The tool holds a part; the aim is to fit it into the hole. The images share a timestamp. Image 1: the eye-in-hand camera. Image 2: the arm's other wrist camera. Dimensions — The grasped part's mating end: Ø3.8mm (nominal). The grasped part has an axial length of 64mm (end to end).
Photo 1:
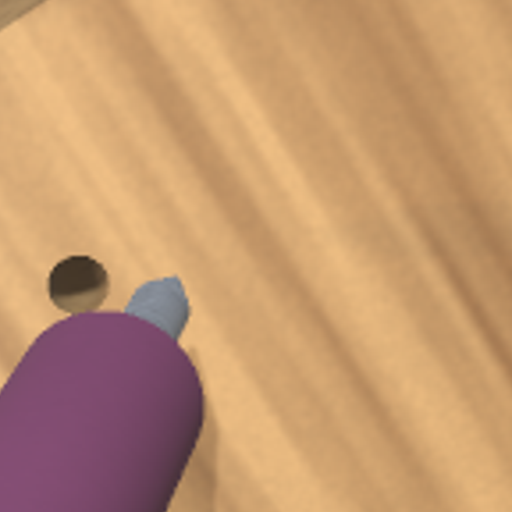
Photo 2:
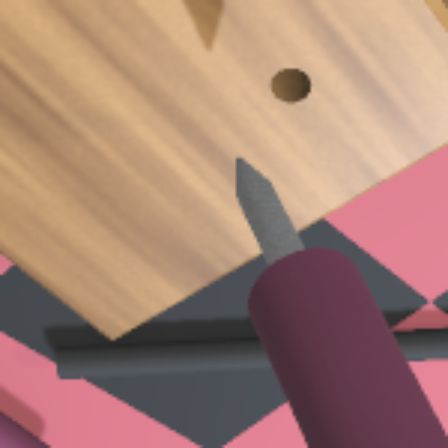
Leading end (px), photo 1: [175, 280]
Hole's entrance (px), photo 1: [78, 285]
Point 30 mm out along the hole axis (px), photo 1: [105, 452]
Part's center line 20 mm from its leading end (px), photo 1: [114, 392]
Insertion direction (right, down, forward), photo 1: [-0.03, -0.42, 0.91]
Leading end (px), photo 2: [238, 159]
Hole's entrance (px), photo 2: [291, 85]
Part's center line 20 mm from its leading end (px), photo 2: [300, 284]
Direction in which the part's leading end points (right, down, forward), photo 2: [-0.39, -0.72, 0.58]
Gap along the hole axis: 0.79 cm
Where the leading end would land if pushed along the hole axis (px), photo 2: [236, 111]
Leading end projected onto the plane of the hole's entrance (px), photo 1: [165, 243]
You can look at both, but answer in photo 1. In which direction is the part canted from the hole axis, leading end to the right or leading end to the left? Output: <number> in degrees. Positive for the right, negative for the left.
+15
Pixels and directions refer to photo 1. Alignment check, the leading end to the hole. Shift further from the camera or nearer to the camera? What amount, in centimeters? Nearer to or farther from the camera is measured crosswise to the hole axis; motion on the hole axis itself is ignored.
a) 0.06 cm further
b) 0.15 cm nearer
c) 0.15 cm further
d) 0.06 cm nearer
c
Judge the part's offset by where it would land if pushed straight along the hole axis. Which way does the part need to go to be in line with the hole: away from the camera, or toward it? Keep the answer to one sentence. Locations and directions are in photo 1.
It needs to go away from the camera.
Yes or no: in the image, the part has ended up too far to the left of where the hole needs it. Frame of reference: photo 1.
No
